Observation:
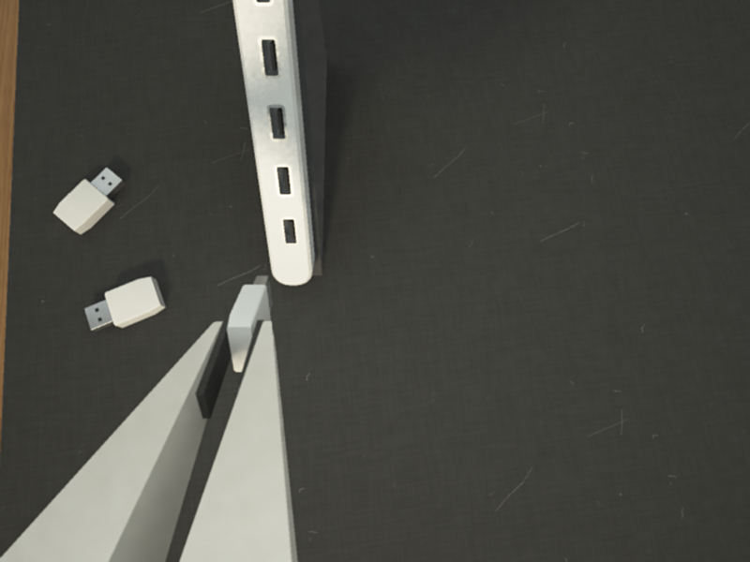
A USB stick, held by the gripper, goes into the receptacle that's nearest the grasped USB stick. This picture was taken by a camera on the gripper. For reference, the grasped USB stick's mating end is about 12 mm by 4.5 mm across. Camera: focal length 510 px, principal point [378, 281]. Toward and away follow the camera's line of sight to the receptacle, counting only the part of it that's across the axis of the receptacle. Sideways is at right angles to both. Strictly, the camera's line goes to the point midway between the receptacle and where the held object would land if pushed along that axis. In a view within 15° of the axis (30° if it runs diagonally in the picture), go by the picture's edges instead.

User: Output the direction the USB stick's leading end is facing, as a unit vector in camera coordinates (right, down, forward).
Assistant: [-0.01, -0.48, 0.88]

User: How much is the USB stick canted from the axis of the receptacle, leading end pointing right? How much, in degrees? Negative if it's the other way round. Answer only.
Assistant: 1.6

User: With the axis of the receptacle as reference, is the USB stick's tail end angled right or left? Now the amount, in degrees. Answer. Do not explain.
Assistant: Left, 1.6°

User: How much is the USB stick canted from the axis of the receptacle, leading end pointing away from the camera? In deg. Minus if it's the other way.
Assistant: 5.3

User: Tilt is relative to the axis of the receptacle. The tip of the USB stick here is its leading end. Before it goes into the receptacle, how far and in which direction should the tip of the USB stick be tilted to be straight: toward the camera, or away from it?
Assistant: 5.3° toward the camera

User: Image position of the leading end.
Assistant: [264, 290]

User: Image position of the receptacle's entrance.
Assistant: [289, 231]

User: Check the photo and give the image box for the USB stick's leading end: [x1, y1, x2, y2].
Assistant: [256, 275, 272, 304]

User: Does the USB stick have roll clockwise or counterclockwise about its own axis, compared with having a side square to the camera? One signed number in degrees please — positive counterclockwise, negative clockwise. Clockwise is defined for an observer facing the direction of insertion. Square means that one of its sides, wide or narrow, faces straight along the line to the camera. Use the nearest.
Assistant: 23.6

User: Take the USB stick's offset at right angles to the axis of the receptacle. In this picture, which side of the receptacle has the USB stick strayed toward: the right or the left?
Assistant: It has strayed toward the left.

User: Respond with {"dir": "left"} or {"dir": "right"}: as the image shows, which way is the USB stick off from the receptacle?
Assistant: {"dir": "left"}

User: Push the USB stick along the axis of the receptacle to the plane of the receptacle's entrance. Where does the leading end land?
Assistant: [287, 216]

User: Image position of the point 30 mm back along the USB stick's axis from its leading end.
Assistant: [246, 339]

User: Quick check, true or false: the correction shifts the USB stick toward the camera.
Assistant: False

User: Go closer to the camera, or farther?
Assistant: Farther.
